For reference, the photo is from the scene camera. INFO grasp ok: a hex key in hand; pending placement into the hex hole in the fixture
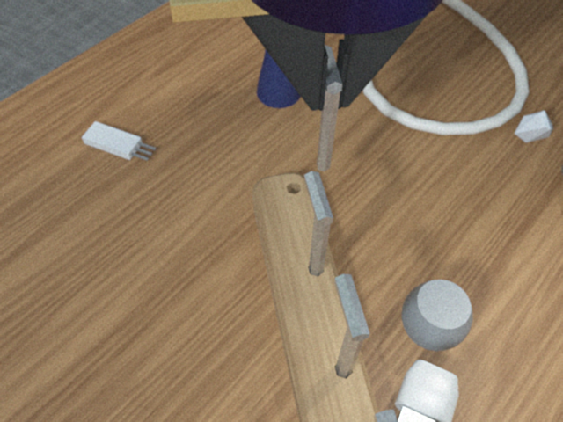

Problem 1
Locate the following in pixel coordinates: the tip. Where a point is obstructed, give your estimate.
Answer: (323, 166)
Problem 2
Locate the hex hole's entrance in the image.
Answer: (293, 188)
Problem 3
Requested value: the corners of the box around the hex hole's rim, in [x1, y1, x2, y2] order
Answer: [286, 182, 300, 194]
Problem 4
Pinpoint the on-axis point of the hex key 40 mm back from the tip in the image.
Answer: (331, 96)
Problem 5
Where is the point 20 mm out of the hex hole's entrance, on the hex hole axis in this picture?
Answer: (294, 159)
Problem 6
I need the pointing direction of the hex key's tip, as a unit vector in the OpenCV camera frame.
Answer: [0.00, 0.56, 0.83]
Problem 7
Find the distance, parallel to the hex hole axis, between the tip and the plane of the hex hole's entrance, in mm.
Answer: 13.9 mm
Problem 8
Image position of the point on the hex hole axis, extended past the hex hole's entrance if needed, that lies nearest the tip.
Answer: (294, 168)
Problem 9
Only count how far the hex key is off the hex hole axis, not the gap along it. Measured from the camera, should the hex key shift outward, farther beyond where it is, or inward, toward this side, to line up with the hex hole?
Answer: Inward
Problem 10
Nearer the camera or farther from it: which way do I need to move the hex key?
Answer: Nearer the camera.
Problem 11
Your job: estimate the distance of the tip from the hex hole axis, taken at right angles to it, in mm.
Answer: 12.1 mm
